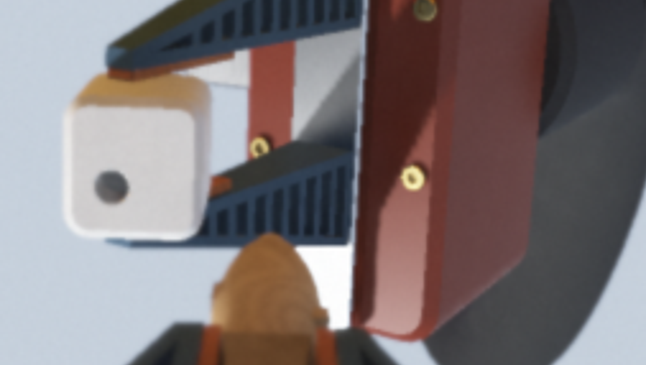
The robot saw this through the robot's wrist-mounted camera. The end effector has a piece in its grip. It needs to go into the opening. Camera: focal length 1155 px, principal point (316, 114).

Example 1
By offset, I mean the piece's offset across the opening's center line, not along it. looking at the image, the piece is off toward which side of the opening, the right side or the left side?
the right side
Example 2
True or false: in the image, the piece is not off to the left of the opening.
True
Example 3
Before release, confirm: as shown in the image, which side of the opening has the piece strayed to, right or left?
Right
